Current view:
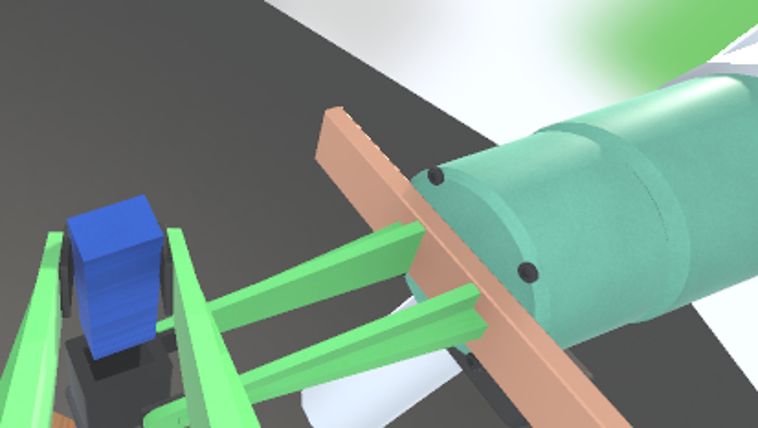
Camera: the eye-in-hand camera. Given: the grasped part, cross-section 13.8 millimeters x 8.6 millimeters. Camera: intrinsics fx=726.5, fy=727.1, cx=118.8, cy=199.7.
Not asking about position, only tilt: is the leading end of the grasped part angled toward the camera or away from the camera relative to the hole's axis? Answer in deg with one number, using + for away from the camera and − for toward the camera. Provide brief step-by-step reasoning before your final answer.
If it were straight, the grasped part would be seen about 33° from end-on
It's seen about 23° from end-on
Its rear end leans 33 - 23 = 10° toward the camera, so its leading end points away from the camera
=> 10
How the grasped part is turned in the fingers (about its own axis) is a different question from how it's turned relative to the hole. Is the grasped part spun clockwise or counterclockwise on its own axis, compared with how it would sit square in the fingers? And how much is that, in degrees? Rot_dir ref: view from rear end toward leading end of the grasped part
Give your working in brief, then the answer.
Across its leading end, its midline runs from (87, 342) to (147, 320)
Square in the fingers, that would run from (85, 332) to (150, 330)
So it's rolled about 19° counterclockwise
=> counterclockwise, 19 deg
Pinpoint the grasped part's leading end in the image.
(117, 331)
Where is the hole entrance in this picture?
(118, 354)
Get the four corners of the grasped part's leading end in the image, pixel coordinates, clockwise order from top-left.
(80, 324), (140, 303), (155, 338), (94, 360)
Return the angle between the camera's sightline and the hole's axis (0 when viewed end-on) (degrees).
31 deg
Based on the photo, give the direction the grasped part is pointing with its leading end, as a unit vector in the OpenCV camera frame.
[0.01, 0.54, 0.84]
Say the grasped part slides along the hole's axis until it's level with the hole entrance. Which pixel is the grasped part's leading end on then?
(118, 354)
